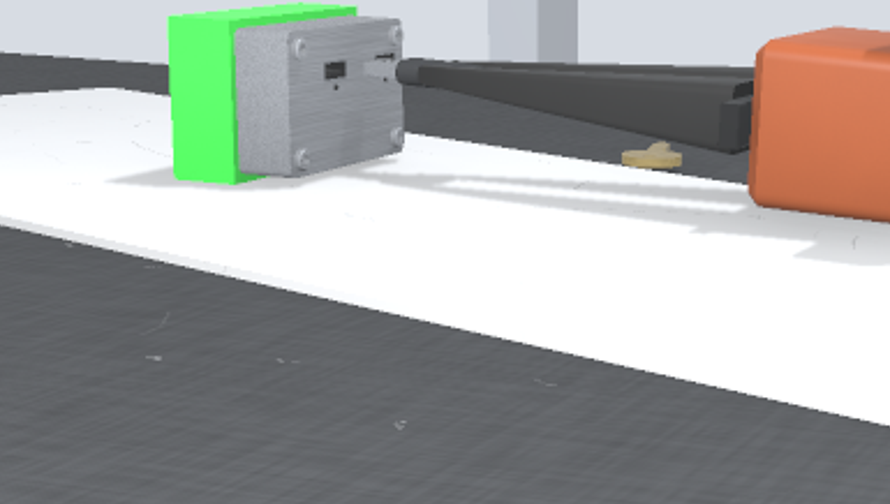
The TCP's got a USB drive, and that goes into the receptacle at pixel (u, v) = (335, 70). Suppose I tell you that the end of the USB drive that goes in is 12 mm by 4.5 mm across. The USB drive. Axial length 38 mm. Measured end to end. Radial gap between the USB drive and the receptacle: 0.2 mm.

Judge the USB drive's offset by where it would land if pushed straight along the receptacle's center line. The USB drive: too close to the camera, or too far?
Too far

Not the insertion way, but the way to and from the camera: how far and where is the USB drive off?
15.5 mm too far from the camera

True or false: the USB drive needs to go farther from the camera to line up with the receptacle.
False

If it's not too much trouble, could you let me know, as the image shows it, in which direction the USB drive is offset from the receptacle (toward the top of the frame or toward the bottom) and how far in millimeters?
Toward the top of the frame, 2.0 mm
